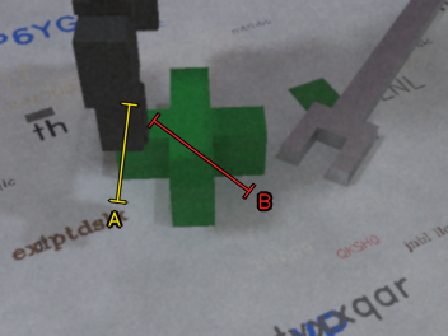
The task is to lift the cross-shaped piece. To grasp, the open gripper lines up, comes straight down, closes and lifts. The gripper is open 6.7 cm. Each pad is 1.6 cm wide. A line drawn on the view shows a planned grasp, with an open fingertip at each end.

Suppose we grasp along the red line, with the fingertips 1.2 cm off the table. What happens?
It's held firmly, and lifts cleanly.
